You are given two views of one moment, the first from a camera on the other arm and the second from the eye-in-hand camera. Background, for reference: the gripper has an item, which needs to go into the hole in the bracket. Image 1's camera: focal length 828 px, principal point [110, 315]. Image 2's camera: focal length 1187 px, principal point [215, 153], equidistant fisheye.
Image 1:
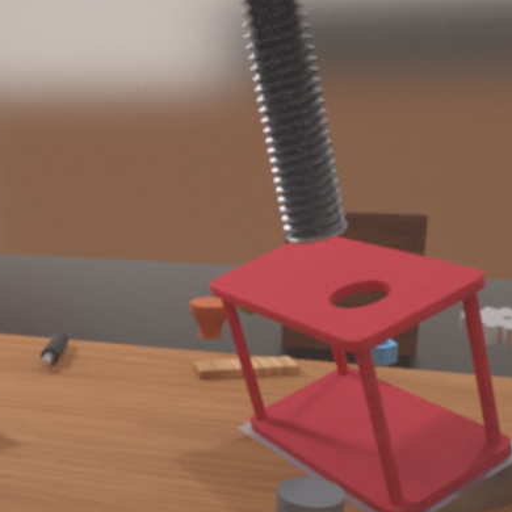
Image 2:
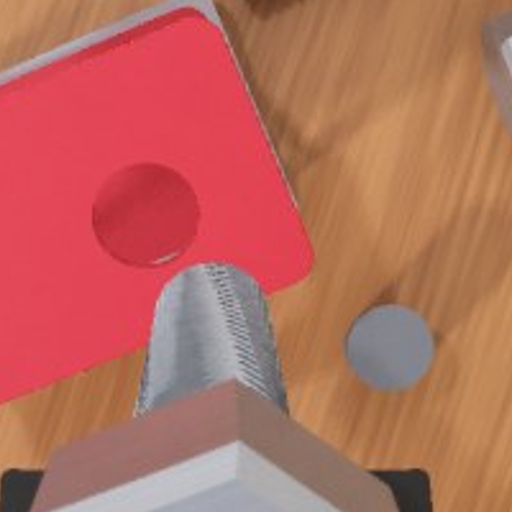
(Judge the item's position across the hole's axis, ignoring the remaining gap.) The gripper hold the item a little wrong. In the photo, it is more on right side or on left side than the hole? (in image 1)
Left side

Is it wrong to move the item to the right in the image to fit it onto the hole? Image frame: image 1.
No

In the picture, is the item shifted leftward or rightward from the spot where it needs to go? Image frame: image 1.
It's shifted leftward.

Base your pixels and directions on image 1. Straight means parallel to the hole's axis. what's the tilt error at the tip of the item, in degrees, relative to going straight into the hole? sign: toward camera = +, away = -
+3°

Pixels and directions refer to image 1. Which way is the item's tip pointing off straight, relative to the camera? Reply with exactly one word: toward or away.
toward

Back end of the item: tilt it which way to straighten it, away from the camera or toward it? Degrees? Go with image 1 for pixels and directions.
Toward the camera, 3°

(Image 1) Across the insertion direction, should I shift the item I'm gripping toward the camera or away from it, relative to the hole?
I should shift it away from the camera.

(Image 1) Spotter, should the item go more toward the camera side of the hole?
No

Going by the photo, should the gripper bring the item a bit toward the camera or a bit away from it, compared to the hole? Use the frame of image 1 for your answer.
A bit away from the camera, 13.4 mm.

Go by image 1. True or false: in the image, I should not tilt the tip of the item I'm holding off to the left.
True

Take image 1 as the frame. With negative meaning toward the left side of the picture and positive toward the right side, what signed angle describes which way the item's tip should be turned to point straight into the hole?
+2°

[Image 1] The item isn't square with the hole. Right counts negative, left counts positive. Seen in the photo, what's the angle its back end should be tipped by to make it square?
2°
